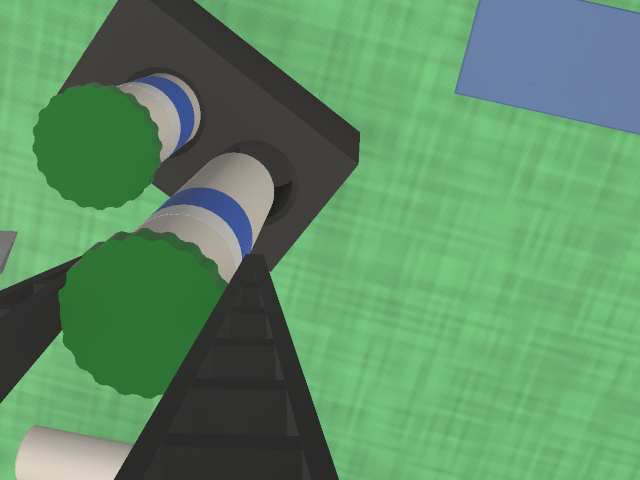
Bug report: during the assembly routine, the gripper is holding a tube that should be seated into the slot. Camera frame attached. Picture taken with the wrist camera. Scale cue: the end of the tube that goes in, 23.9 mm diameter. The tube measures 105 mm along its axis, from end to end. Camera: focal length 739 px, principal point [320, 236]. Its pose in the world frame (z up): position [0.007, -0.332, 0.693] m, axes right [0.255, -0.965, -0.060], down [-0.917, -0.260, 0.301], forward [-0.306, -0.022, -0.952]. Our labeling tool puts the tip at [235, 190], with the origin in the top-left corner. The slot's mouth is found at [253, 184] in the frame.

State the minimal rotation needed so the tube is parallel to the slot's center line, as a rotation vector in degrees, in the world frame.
[-1, -2, 0]
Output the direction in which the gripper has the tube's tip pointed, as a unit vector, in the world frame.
[-0.04, 0.01, -1.00]
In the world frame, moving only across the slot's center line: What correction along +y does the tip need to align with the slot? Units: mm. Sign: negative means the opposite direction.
-4.1
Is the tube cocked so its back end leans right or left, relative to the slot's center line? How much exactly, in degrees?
1° right
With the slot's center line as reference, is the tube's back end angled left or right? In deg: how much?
1° right
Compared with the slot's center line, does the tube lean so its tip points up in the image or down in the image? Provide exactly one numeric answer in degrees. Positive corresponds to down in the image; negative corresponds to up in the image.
2
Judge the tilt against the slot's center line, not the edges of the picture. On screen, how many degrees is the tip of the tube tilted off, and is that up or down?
2°, down
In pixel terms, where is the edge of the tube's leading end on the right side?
[270, 190]
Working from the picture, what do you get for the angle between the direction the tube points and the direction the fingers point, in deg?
0
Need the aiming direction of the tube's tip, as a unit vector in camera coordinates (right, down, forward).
[0.04, -0.27, 0.96]
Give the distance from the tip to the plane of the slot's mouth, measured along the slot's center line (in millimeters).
7.7
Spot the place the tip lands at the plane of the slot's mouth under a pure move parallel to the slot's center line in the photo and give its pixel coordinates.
[240, 184]
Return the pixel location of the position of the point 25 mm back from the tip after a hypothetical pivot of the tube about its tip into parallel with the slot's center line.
[220, 212]
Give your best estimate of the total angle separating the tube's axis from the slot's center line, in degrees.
2
